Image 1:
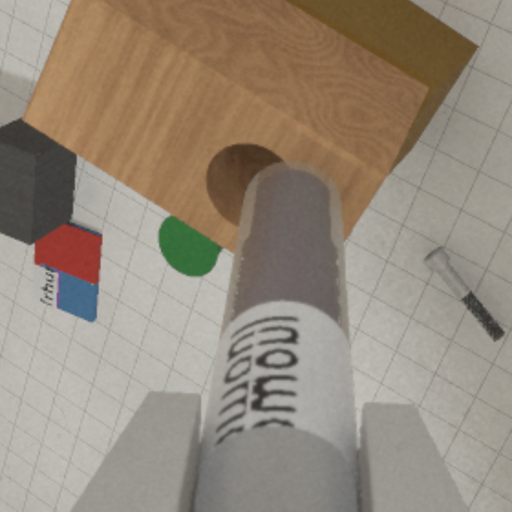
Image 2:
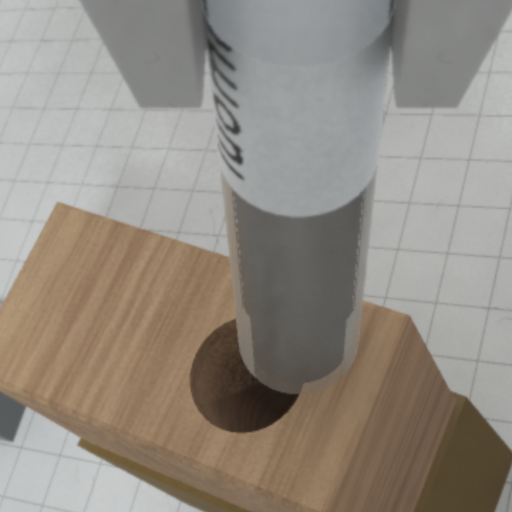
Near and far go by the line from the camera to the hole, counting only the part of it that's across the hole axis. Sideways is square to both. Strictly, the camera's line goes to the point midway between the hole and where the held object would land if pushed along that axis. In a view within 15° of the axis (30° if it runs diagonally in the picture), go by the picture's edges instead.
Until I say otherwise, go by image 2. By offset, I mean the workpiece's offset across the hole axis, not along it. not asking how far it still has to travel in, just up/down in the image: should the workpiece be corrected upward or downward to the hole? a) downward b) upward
a

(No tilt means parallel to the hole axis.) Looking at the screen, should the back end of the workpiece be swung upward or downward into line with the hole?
downward

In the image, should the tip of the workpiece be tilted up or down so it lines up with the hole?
up

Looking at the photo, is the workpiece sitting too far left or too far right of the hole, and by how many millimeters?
Too far right, 9.4 mm

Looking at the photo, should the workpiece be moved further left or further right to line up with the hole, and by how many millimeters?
Further left, 9.4 mm

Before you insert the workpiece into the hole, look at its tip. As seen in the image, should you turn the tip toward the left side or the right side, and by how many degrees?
The right side, 16 degrees
